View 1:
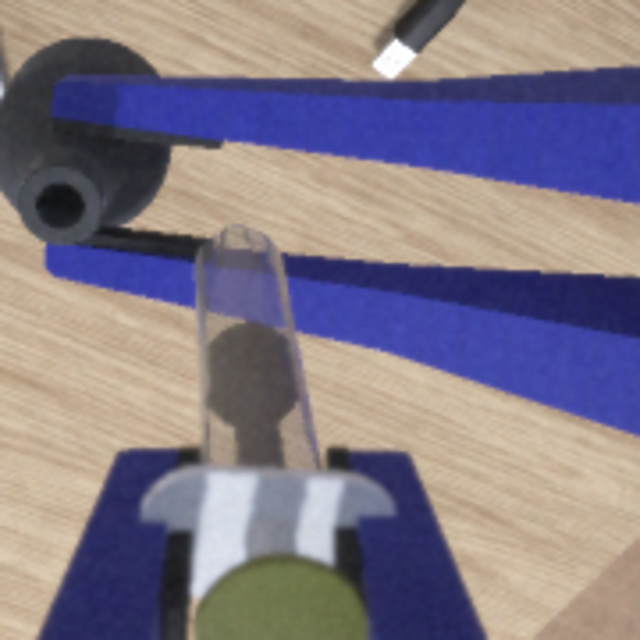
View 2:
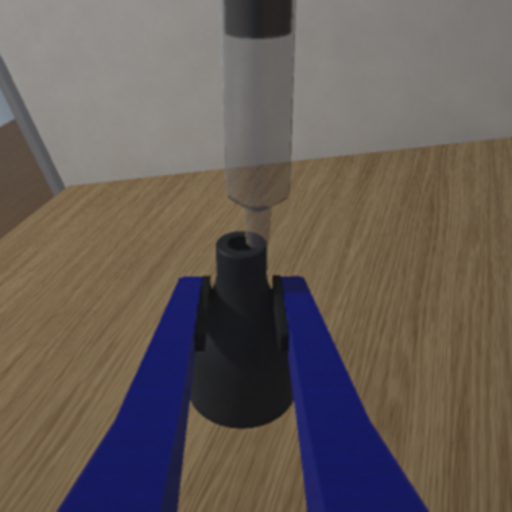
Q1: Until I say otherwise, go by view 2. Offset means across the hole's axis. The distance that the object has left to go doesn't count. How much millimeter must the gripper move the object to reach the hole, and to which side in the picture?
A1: 4 mm to the left

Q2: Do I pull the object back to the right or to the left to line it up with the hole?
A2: left

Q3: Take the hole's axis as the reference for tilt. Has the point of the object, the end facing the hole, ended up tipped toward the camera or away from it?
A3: Away from it

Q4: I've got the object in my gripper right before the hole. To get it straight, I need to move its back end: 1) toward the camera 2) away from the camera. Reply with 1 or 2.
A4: 2

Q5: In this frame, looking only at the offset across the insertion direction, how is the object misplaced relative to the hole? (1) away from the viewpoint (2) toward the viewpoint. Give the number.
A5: 2

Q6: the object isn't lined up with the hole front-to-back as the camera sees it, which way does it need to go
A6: back, away from the camera
